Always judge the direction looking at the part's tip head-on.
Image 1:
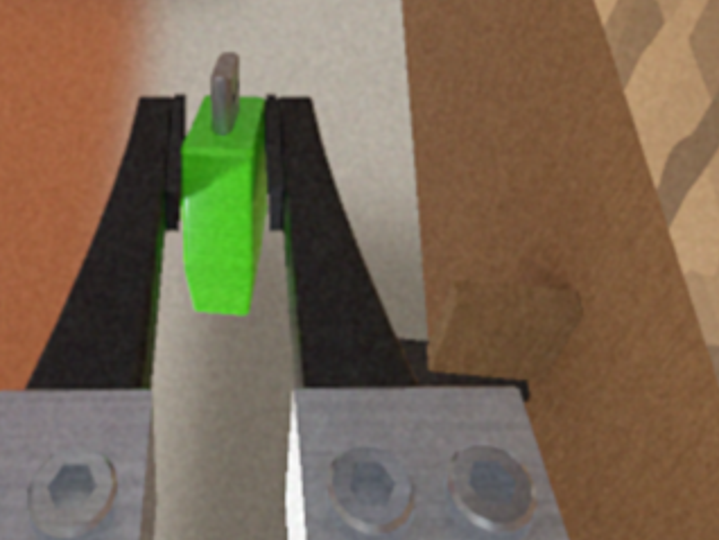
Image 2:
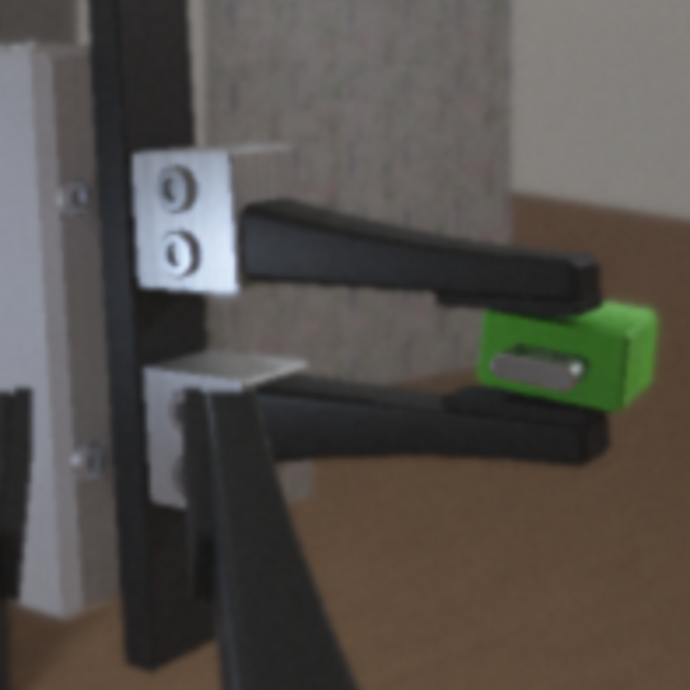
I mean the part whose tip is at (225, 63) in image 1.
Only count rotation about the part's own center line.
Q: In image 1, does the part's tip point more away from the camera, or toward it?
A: Toward

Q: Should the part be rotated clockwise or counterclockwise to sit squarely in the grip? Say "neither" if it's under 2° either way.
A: Counterclockwise

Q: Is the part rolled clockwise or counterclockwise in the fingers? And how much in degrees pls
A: 9° clockwise
